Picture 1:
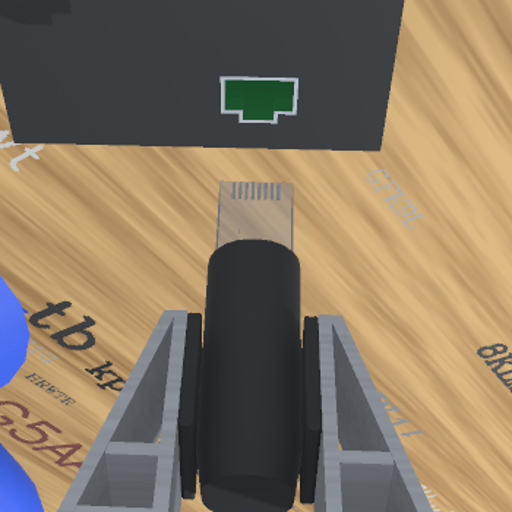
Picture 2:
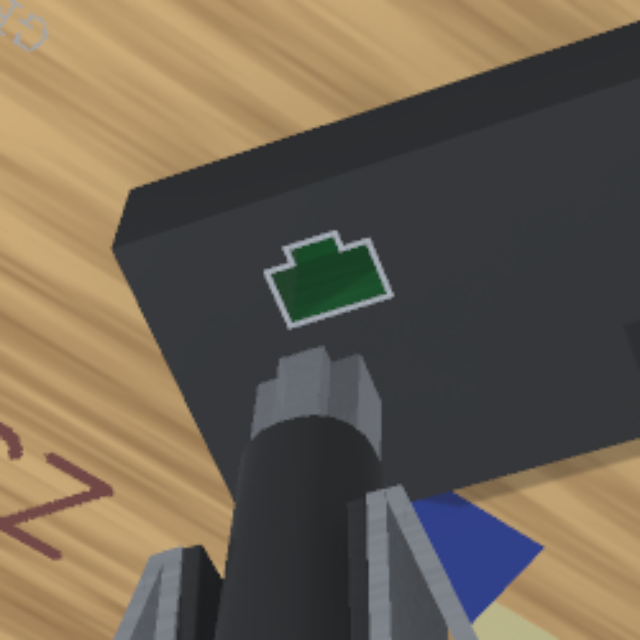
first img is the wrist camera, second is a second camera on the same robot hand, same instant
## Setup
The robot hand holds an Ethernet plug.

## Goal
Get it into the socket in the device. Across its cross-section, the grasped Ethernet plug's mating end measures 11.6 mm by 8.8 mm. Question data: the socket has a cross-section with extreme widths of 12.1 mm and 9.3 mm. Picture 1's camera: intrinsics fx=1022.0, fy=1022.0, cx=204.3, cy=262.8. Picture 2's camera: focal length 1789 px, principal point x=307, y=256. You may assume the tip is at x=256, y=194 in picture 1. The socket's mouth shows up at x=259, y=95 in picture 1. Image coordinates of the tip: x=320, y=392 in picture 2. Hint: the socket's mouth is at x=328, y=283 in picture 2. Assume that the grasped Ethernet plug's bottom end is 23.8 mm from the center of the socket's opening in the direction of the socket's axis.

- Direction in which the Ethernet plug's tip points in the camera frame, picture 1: [0.05, -0.78, 0.63]
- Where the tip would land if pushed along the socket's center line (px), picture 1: x=258, y=95
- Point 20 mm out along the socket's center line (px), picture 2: x=321, y=373
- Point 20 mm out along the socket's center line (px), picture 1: x=256, y=178
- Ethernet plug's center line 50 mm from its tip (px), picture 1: x=248, y=477

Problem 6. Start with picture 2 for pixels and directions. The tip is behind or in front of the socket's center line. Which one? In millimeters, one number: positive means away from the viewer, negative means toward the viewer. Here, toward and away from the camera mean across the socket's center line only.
0.1
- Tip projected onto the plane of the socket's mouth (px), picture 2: x=329, y=284

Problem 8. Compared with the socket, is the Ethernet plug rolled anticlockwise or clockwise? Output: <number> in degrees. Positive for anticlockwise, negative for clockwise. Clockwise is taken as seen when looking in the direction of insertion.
0
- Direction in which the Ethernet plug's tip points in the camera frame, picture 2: [0.05, -0.47, 0.88]
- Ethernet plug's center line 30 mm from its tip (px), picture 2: x=305, y=568
